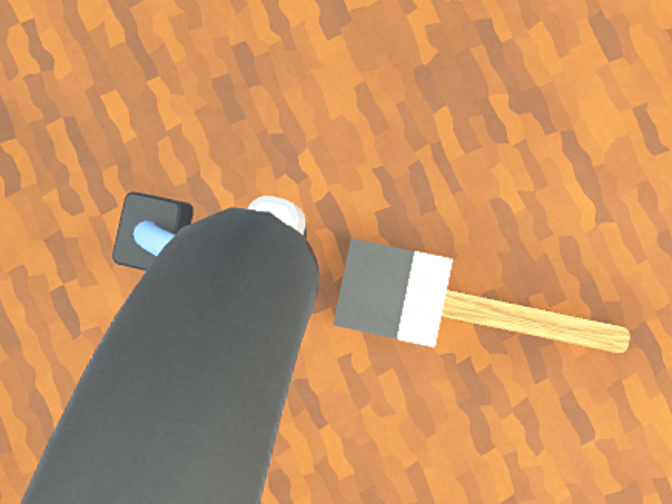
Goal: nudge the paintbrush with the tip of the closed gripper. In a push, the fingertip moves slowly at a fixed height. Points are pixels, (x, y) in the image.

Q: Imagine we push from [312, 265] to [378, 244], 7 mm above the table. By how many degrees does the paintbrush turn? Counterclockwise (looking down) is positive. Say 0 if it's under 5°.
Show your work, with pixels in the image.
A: In the image, it goes mostly right.
The center of mass is at [445, 303].
The push's line passes above the center of mass.
Pushing right, above the center of mass, turns it clockwise.
Answer: -11
